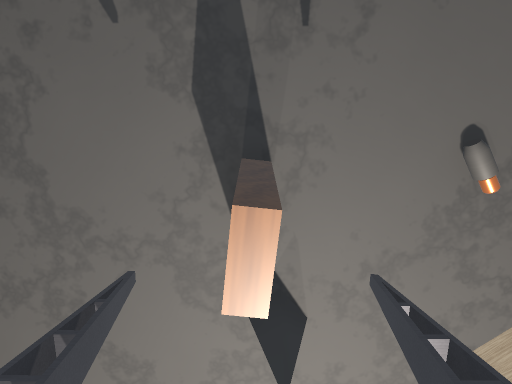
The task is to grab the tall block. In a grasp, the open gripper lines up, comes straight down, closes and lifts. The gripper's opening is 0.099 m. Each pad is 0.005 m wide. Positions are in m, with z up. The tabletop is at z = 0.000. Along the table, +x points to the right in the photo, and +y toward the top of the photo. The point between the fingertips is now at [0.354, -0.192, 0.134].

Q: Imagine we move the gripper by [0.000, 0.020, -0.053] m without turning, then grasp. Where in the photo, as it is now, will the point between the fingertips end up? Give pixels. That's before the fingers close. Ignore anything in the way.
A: [254, 198]

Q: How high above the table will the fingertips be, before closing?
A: 0.081 m

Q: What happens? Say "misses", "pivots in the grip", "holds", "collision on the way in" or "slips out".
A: holds
